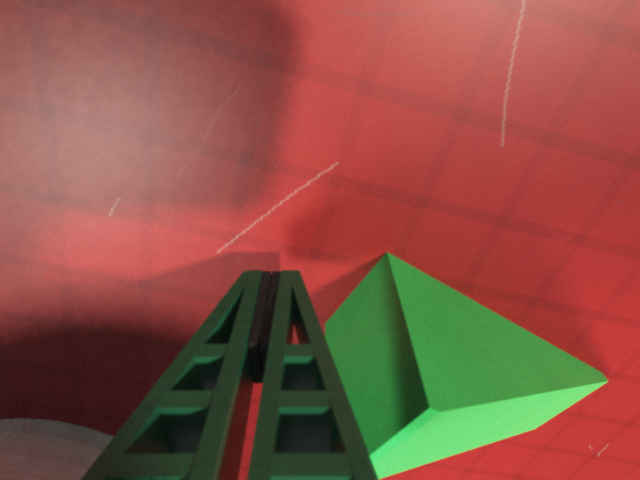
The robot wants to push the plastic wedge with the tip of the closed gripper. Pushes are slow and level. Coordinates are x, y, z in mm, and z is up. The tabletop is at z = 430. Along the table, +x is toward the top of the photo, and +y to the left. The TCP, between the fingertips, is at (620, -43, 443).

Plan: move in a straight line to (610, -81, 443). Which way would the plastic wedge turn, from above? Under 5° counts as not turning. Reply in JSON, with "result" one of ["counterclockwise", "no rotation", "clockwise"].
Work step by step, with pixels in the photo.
The push goes from (273, 288) to (441, 323).
In the photo, it goes mostly right.
The center of mass is at (454, 376). Projected to the push's height, it's at (452, 370).
The push's line passes above the center of mass.
Pushing right, above the center of mass, turns it clockwise.
Answer: {"result": "clockwise"}
